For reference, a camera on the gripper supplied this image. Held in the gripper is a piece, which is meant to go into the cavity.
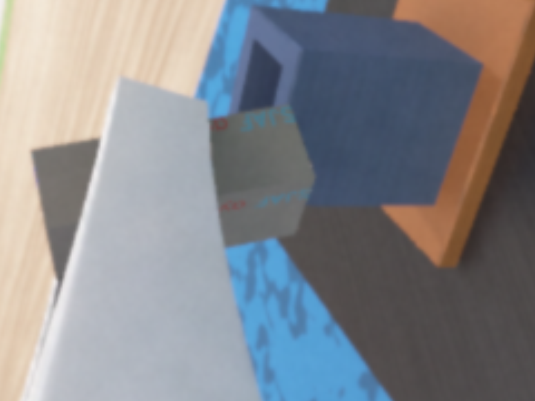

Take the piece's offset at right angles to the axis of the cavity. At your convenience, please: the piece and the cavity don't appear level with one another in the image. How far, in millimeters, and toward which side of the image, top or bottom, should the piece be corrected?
Toward the top, 9 mm

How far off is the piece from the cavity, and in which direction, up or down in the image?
9 mm down

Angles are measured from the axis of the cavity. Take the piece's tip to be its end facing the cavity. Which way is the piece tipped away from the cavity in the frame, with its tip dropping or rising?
rising

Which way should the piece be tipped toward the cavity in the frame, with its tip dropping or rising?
dropping

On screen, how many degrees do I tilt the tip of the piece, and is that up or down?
12°, down

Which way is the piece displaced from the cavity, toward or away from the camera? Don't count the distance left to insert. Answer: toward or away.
toward

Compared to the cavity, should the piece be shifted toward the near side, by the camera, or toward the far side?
Toward the far side, 21 mm.

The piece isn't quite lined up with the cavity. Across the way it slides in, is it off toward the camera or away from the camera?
toward

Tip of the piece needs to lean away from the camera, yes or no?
Yes

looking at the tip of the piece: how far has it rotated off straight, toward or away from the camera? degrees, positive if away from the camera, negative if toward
-10°
